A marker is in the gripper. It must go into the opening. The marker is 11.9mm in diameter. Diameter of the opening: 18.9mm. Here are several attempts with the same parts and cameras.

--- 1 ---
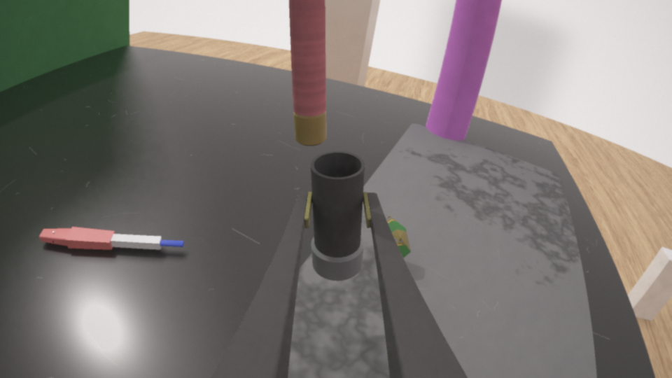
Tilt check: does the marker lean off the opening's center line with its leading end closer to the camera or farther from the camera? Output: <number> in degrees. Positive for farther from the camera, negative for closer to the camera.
-0.2
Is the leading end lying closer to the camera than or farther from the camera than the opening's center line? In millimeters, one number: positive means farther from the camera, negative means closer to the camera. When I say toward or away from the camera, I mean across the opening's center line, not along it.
-0.6
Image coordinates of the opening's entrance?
x=337, y=164
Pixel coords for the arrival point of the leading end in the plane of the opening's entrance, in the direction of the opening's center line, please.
x=311, y=165

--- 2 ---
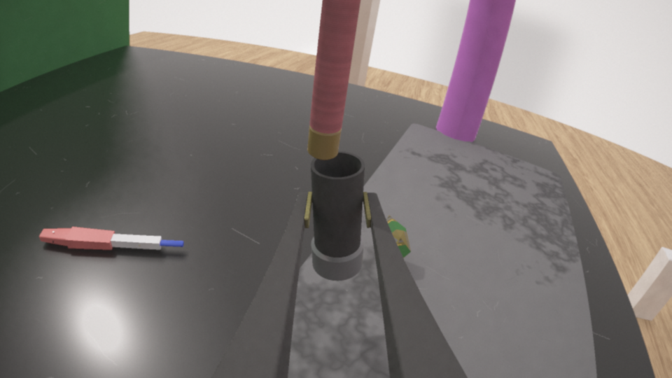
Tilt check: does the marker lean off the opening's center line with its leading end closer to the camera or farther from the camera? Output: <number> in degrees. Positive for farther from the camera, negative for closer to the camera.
+5.4
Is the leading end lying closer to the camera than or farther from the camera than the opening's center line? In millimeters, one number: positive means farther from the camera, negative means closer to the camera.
-0.6
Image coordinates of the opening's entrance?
x=337, y=164
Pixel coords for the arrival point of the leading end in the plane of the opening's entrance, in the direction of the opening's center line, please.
x=322, y=165

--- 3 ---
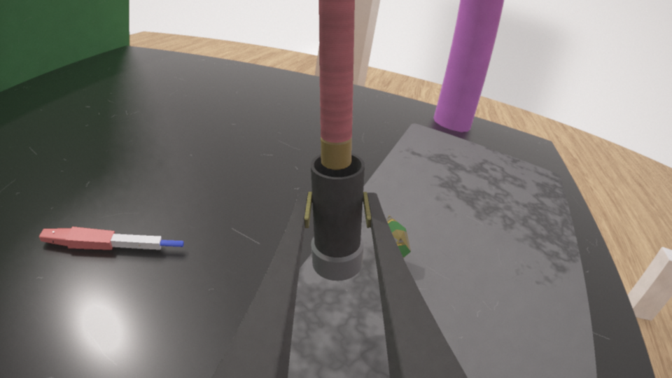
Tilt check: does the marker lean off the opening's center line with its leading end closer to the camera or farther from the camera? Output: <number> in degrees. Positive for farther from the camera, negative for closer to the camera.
+0.1
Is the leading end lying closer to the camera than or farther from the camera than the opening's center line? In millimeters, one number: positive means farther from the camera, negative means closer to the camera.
+0.4
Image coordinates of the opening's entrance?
x=337, y=164
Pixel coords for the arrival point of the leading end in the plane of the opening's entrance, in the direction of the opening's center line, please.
x=336, y=163

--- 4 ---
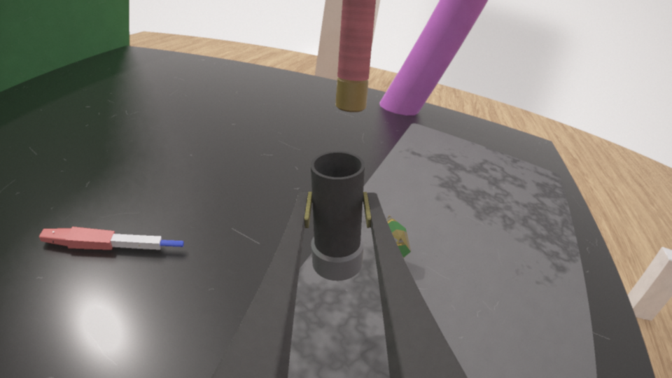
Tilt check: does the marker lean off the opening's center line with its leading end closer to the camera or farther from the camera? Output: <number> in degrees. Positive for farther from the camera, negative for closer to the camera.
-5.3
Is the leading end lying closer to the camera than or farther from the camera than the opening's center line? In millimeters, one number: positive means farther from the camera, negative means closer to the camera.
+7.5
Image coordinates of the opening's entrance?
x=337, y=164
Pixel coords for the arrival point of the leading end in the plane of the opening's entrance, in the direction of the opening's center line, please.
x=349, y=155

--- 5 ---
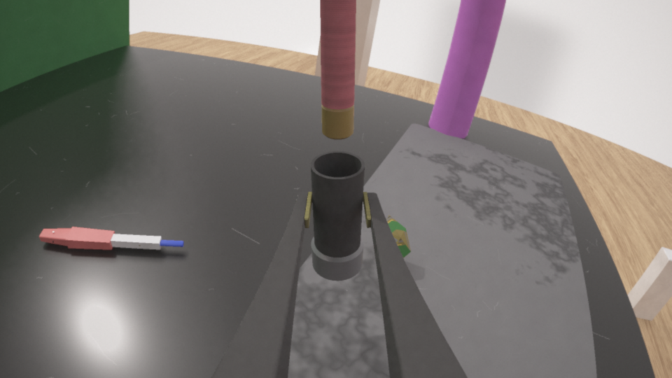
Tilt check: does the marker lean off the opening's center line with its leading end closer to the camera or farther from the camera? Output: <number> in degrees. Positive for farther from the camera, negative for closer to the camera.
0.0
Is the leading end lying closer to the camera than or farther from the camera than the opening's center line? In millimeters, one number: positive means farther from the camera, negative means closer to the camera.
0.0
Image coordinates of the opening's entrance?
x=337, y=164
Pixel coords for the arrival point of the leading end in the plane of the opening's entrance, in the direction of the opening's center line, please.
x=337, y=164

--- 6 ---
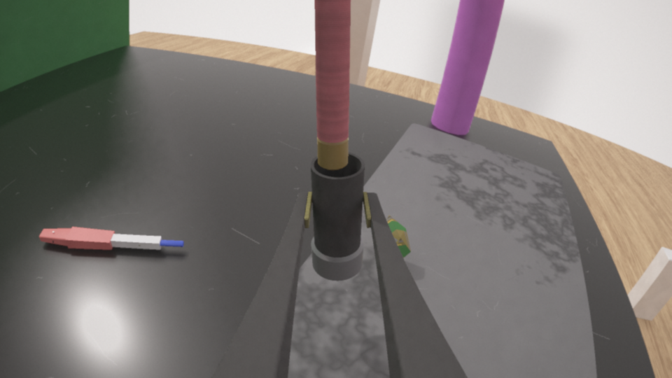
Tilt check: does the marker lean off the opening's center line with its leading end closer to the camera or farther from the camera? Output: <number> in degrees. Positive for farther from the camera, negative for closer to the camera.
+0.1
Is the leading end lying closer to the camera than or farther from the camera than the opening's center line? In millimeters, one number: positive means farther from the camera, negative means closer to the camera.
-0.1
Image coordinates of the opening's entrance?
x=337, y=164
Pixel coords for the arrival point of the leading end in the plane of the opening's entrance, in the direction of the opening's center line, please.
x=332, y=164

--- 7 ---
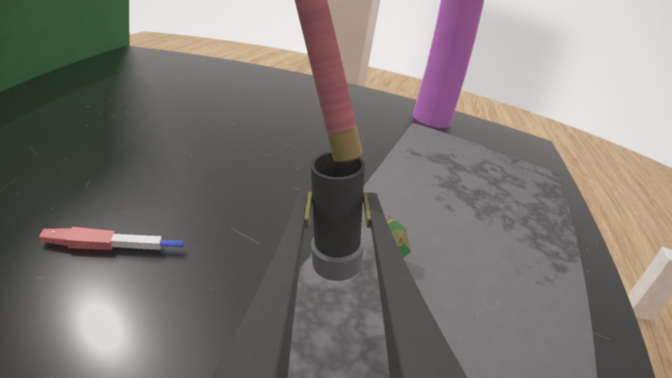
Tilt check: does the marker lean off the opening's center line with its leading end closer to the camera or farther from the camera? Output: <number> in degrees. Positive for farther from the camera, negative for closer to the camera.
-13.8
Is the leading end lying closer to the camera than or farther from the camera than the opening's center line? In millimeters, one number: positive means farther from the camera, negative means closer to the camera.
+1.9
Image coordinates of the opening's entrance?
x=337, y=164
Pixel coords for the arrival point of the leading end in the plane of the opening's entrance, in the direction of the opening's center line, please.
x=348, y=161

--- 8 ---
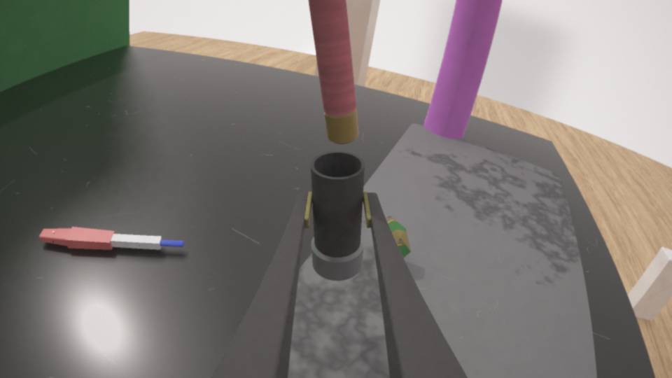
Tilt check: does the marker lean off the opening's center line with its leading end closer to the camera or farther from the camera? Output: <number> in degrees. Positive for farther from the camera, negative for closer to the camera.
+4.6
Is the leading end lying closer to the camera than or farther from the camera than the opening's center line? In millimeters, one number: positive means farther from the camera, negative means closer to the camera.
-0.2
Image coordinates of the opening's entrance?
x=337, y=164
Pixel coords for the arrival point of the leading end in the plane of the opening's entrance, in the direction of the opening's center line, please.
x=343, y=164
